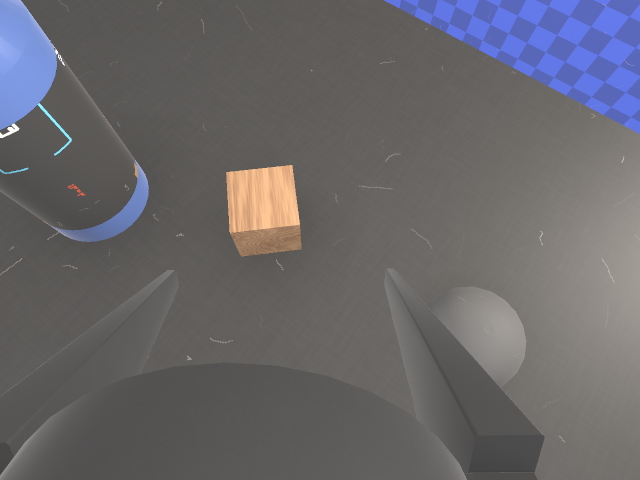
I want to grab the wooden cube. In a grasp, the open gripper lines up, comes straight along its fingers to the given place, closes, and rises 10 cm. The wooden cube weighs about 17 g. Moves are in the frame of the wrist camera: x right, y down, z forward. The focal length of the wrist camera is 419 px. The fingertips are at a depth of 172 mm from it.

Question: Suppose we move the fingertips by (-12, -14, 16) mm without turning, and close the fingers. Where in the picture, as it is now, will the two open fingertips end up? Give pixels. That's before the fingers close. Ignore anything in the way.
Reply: (163, 244) and (353, 242)

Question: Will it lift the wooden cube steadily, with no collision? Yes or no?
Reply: No
